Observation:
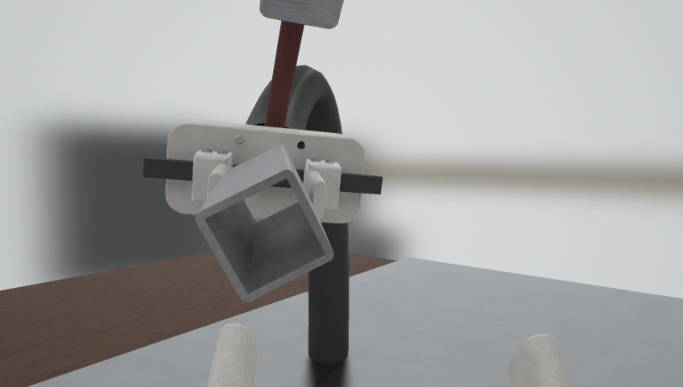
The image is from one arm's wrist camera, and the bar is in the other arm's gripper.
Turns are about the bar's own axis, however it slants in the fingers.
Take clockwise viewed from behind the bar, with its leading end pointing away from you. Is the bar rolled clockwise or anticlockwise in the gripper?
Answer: clockwise

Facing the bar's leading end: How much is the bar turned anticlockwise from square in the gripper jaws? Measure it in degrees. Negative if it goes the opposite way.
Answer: 31

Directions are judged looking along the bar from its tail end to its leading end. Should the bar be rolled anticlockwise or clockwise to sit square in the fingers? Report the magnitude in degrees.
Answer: 31° anticlockwise

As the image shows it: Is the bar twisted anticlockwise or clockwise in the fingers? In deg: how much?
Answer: 31° anticlockwise
